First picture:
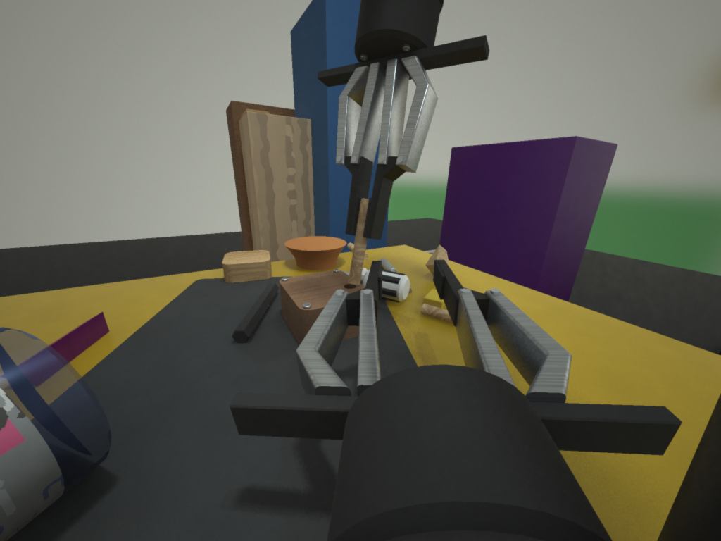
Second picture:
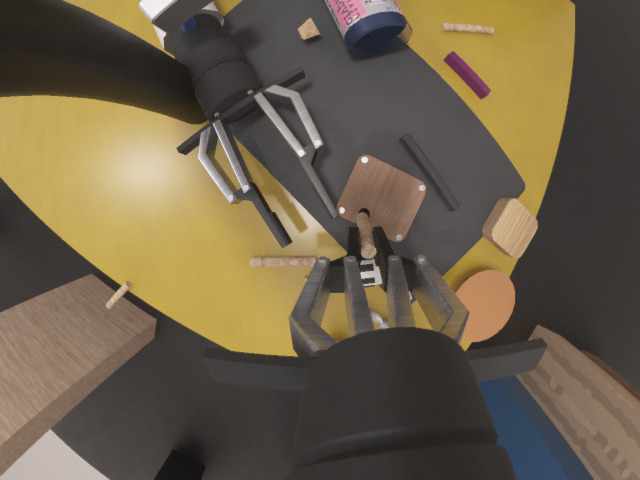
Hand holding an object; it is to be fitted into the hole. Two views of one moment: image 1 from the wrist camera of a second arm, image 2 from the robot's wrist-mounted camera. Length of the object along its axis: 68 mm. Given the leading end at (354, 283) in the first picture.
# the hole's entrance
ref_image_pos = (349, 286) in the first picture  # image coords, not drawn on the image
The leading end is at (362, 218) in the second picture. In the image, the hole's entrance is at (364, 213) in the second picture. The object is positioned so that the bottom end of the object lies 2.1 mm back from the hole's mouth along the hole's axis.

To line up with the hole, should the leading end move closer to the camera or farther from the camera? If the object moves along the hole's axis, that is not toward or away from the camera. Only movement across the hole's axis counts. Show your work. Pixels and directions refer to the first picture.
Leading end at (354, 283), hole at (349, 286)
Gap along the axis ≈ 2.1 mm
Pushed straight in, it lands at (354, 285)
Its miss has a component of 0.8 px farther from the camera
Scale that way ≈ 0.47 px/mm
Offset = 0.8 / 0.47 = 1.7 mm
So: Closer

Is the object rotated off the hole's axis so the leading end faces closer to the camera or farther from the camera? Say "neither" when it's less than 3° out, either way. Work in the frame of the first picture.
Closer

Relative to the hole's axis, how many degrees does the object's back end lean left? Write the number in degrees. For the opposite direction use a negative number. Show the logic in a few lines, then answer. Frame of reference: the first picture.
Leading end at (354, 283)
50 mm back along its center line: (363, 222)
If it were straight, that would be at (355, 222)
The difference has a component of 9.2 px right
At about 1.29 px/mm, that's 9.2 / 1.29 = 7.1 mm
Its back end leans asin(7.1 / 50) = 8° that way, so its leading end points left
So: -8
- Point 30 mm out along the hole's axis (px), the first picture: (350, 250)
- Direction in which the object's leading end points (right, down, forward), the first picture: [-0.16, 0.97, 0.17]
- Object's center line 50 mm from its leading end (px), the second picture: (366, 240)
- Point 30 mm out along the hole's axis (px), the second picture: (367, 217)
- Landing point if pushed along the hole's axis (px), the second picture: (362, 217)

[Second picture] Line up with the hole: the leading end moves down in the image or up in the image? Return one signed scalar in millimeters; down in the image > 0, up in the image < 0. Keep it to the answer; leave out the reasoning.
-3.4
